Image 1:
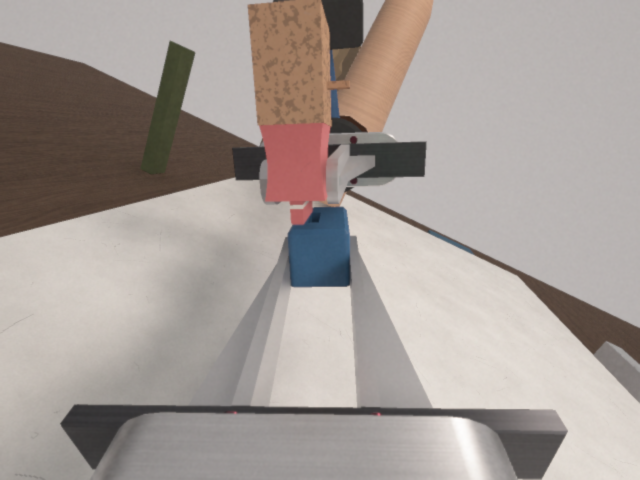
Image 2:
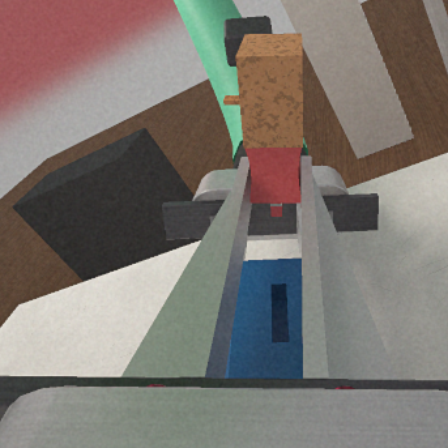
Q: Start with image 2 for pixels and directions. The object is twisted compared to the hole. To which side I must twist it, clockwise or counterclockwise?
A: Counterclockwise

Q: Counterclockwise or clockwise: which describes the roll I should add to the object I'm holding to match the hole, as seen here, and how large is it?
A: Counterclockwise, 4°.

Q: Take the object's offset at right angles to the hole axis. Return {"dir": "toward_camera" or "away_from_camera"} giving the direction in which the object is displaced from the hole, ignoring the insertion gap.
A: {"dir": "away_from_camera"}
